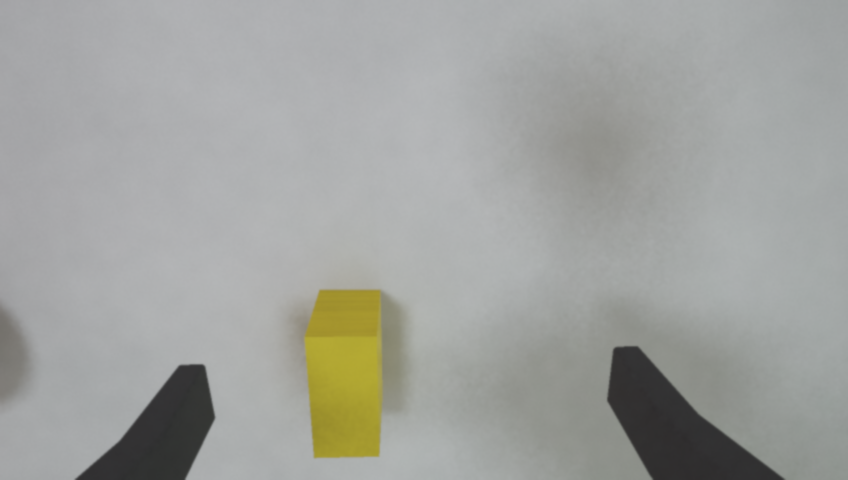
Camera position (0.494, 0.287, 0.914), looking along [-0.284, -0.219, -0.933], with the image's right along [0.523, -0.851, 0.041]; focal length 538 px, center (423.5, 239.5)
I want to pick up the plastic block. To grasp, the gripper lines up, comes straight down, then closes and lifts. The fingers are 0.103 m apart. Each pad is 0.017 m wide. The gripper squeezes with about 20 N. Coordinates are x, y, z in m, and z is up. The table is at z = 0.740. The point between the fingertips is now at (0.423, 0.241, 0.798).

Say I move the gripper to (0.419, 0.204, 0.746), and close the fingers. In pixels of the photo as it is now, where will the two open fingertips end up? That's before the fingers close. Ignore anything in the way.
(350, 353) and (631, 342)

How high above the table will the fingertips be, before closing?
0.006 m

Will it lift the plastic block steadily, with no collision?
No

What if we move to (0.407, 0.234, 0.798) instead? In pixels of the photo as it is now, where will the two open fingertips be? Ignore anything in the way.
(212, 445) and (595, 428)
